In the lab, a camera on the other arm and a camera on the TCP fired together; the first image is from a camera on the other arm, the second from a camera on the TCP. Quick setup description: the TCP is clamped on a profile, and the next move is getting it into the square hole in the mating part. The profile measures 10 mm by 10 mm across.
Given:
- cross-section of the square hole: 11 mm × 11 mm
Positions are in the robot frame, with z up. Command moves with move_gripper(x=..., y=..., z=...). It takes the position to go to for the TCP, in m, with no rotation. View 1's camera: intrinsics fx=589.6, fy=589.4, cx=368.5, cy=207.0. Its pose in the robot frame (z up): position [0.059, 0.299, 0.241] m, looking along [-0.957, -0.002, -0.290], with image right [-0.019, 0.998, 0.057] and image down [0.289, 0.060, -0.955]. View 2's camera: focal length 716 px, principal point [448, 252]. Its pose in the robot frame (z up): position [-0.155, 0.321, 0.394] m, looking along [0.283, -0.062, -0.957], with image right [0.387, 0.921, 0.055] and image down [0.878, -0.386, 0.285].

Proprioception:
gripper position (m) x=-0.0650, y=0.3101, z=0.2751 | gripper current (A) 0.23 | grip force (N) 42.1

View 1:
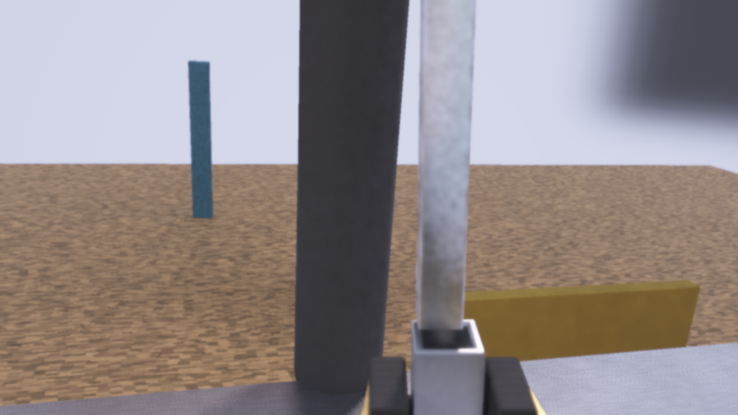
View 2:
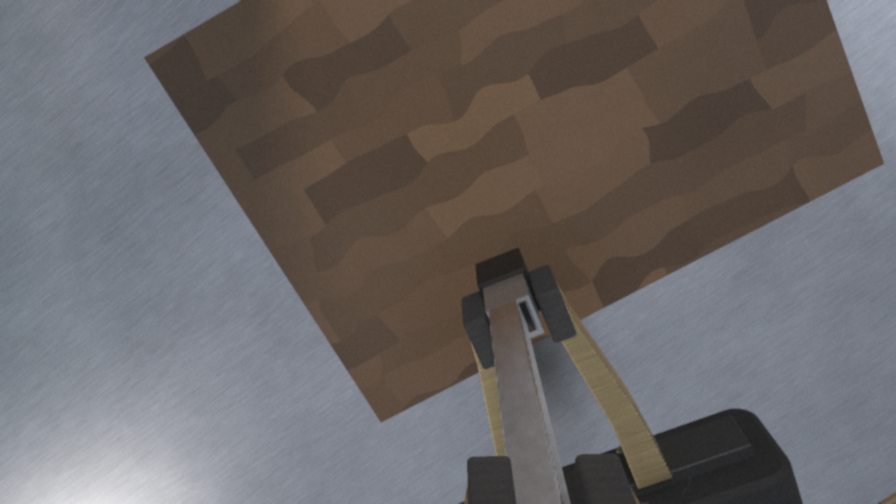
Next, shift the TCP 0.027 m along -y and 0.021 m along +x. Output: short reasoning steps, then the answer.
Now at x=-0.0650, y=0.3101, z=0.2751
Move by x=0.0210, y=-0.0270, z=0.0000
x: -0.0650 + 0.0210 = -0.0440
y: 0.3101 - 0.0270 = 0.2831
z: 0.2751 + 0.0000 = 0.2751
So: move_gripper(x=-0.0440, y=0.2831, z=0.2751)
